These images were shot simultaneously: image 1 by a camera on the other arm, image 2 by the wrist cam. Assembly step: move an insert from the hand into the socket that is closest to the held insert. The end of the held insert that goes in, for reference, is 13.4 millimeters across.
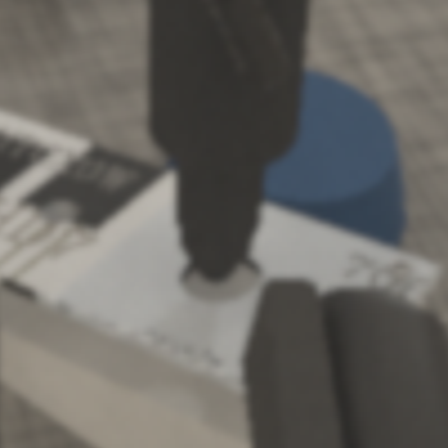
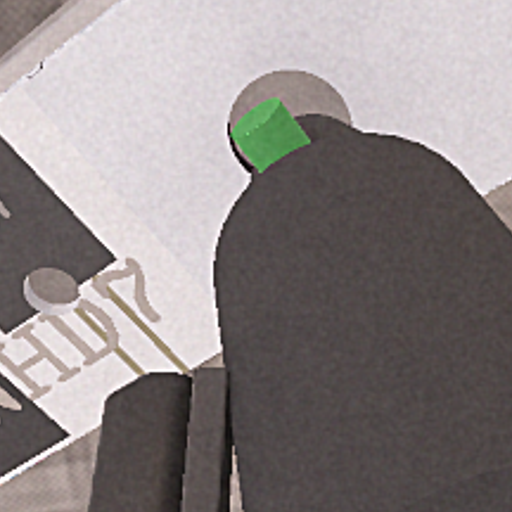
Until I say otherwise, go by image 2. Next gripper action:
Swing the insert's tail end 8 deg to the left and 5 deg away from the viewer, pivoting on its tip. Shift the insert 0.16 cm to the left and 0.15 cm toward the viewer. Then push it straight in.

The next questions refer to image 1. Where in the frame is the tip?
[214, 272]

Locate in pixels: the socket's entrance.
[220, 276]

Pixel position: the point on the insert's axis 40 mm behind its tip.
[224, 97]

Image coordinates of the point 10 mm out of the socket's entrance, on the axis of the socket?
[216, 232]

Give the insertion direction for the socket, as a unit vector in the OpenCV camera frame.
[0.18, 0.80, 0.58]

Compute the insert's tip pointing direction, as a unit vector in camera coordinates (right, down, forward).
[0.07, 0.73, 0.68]

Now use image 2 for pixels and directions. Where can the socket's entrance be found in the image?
[289, 131]

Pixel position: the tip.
[302, 150]

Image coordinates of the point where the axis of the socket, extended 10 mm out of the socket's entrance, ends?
[288, 164]

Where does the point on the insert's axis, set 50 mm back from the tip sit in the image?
[393, 359]

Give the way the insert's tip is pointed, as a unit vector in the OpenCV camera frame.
[-0.15, -0.50, 0.85]

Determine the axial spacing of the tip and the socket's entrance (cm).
0.25 cm

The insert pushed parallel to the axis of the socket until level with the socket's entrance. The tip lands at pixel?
[302, 142]

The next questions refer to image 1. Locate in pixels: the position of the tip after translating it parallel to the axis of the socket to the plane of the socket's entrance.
[215, 283]

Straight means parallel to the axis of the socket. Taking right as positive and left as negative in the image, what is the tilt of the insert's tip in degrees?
-7°

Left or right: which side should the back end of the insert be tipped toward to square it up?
Left

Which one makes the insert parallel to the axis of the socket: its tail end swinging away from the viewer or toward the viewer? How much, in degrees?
Away, 7 deg

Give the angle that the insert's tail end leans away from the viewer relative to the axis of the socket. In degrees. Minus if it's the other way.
-7
